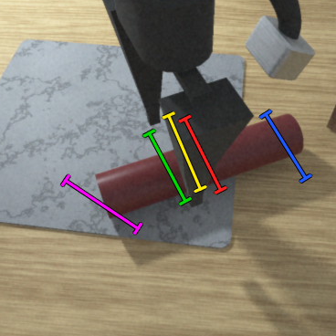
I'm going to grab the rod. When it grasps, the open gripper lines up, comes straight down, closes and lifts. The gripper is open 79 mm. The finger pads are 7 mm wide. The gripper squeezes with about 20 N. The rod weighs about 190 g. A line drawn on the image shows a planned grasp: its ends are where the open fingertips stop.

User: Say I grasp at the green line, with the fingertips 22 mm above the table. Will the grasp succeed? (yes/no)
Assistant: yes
